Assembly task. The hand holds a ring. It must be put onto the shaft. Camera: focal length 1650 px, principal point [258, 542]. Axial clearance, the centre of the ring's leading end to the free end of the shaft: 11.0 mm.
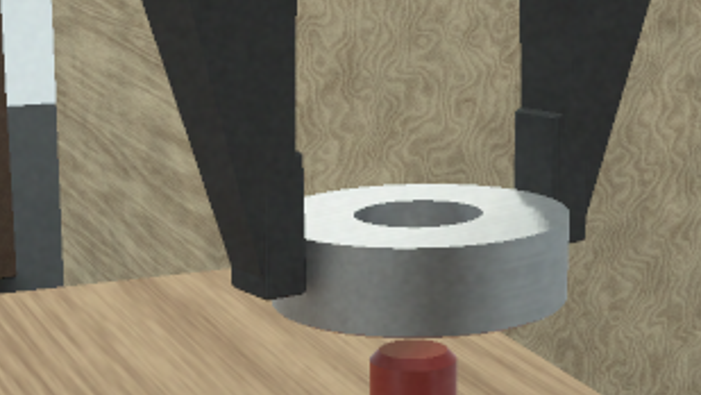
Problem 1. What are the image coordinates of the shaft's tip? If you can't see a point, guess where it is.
[413, 349]
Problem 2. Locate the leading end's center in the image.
[417, 297]
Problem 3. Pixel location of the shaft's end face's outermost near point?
[413, 358]
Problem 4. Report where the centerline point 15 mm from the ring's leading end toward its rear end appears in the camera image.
[417, 222]
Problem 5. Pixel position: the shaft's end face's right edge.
[447, 348]
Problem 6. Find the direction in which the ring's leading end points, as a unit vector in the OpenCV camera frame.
[0.04, 0.92, 0.39]
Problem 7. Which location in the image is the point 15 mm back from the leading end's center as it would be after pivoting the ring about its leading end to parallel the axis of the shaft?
[418, 222]
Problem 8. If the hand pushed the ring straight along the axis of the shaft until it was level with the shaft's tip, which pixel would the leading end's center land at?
[417, 350]
